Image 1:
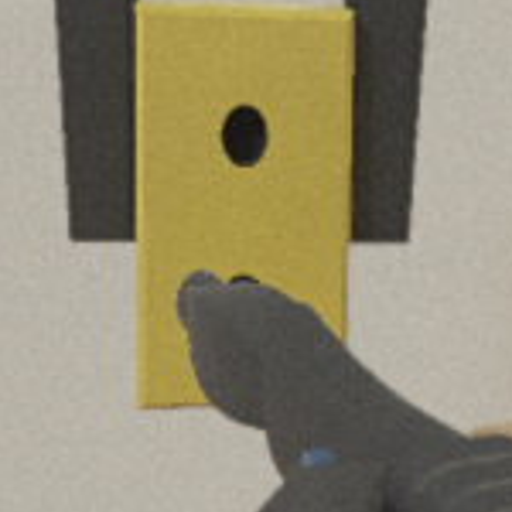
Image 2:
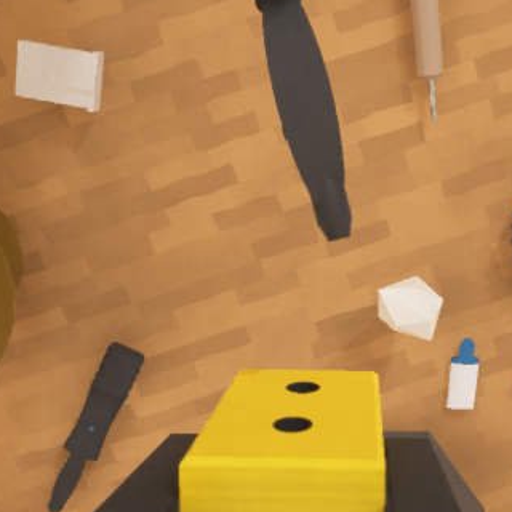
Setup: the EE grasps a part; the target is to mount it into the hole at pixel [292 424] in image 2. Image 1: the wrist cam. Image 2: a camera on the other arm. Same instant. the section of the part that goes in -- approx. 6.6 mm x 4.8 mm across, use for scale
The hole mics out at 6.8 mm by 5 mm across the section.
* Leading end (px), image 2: (339, 239)

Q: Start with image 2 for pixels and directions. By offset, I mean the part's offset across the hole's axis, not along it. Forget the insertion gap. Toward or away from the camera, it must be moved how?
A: Toward the camera

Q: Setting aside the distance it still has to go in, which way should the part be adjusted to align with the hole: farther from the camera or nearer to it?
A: Nearer
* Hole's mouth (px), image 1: (244, 136)
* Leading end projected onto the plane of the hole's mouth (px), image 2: (337, 398)

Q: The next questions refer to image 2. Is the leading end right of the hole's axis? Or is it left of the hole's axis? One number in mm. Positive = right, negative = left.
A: 5.8

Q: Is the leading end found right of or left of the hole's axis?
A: Right
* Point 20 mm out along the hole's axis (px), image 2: (292, 263)
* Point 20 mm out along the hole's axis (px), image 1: (250, 161)
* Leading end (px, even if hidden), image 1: (194, 296)
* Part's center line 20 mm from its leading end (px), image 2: (301, 89)
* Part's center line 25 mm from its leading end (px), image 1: (274, 372)
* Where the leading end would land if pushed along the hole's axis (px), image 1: (194, 254)

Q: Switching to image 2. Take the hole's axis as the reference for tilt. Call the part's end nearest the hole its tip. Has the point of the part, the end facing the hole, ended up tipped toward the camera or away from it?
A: Toward the camera

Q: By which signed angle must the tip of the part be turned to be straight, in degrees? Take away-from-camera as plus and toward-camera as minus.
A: +4°

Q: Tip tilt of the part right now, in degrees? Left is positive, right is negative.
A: -15°

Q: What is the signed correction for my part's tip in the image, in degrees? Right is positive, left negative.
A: -15°
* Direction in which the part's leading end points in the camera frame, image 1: [-0.48, -0.25, 0.84]

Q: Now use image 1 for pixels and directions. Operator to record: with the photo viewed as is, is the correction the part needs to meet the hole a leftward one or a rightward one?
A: Rightward
